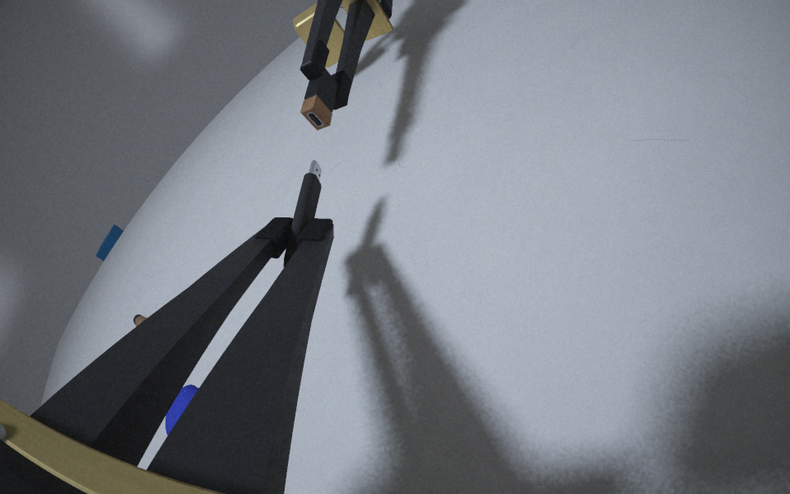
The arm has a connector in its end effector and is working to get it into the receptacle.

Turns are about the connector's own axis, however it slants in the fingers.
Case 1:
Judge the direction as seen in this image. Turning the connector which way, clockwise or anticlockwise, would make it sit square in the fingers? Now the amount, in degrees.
7° clockwise
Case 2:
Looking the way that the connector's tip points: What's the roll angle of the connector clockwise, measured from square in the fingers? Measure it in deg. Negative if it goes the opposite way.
-7
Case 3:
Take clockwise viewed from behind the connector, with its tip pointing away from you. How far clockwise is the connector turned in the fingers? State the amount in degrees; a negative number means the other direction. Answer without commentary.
-7
